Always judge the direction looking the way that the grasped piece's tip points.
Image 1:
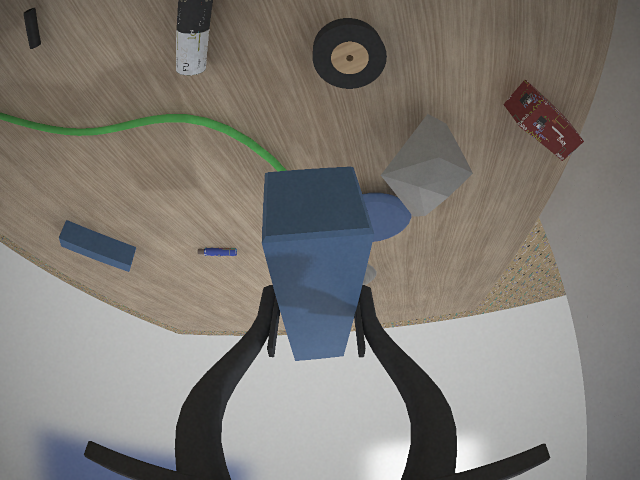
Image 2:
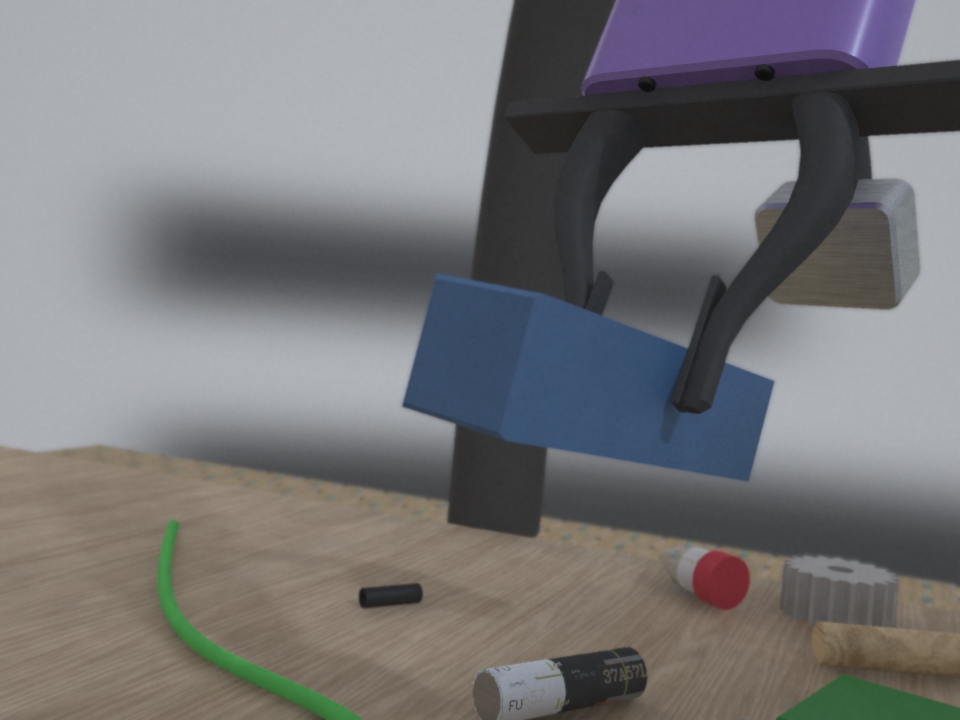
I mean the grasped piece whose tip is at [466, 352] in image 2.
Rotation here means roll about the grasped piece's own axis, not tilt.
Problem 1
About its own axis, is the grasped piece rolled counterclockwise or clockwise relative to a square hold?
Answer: counterclockwise
